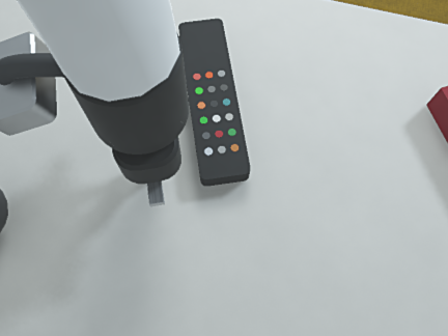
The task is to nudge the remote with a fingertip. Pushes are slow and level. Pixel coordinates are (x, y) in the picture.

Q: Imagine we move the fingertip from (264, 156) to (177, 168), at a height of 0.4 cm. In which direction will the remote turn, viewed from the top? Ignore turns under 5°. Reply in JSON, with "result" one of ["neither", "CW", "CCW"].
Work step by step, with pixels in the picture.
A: In the picture, it goes mostly left.
The center of mass is at (212, 97).
The push's line passes below the center of mass.
Pushing left, below the center of mass, turns it clockwise.
Answer: {"result": "CW"}
